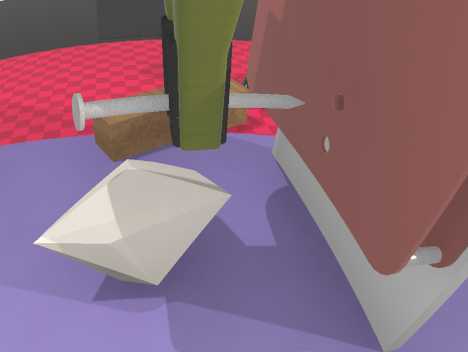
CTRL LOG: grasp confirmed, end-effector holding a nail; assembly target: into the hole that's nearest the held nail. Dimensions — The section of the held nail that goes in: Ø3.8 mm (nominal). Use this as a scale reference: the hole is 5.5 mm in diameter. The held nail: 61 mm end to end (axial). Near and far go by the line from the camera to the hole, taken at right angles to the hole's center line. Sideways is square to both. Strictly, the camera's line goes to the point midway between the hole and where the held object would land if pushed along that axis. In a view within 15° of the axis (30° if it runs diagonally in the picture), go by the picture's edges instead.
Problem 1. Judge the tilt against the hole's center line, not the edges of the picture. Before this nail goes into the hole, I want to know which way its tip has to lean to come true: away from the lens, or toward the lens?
Toward the lens
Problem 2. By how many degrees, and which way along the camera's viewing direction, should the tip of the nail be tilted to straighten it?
12° toward the camera
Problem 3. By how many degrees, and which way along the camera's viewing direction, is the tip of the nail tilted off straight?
12° away from the camera
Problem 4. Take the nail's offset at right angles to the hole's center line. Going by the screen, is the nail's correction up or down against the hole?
The correction is up on the screen.
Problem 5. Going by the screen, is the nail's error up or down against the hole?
The error is down on the screen.
